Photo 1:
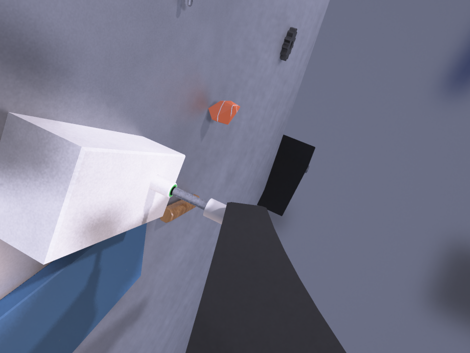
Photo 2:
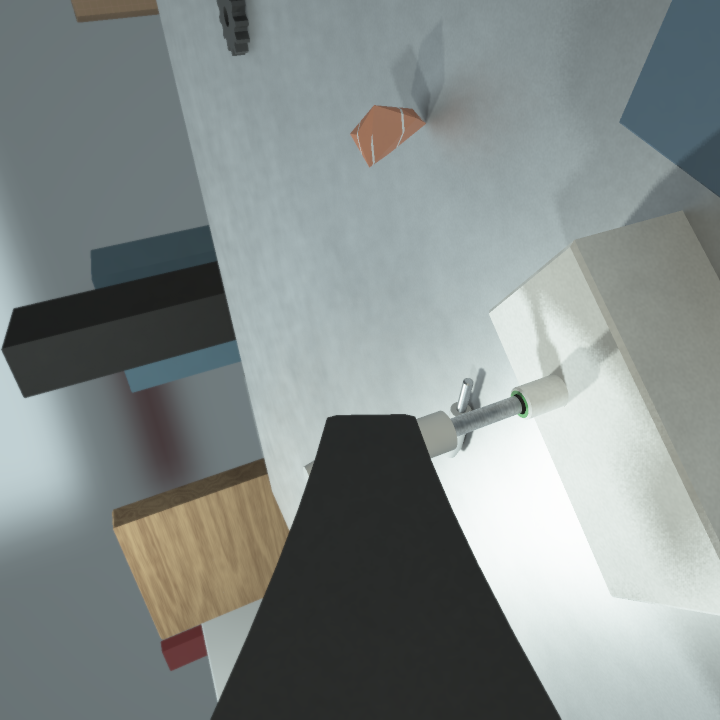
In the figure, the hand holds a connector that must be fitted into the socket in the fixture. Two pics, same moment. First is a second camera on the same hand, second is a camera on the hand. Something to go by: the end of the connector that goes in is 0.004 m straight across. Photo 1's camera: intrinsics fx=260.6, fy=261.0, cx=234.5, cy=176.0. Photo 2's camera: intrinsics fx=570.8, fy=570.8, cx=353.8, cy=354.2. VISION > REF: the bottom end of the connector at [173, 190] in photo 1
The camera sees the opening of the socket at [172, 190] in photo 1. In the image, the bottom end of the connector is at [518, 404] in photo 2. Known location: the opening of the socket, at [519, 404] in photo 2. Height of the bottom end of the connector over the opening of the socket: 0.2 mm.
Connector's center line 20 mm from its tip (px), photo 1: [211, 208]
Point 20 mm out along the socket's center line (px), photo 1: [211, 208]
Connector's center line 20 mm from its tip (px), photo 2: [438, 433]
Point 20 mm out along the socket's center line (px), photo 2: [439, 433]
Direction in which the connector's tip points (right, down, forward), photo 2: [0.92, -0.28, 0.29]
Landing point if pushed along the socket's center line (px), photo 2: [519, 403]
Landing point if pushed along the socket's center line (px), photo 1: [173, 190]
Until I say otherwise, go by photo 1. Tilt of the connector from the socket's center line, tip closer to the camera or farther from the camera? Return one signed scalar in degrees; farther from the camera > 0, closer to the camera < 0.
0.0
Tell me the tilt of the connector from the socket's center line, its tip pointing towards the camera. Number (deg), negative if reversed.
0.0
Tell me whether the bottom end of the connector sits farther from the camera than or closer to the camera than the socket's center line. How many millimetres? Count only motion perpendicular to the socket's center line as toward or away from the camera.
Farther, 0.1 mm
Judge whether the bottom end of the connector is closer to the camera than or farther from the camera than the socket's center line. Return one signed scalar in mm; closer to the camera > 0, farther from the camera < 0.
-0.1
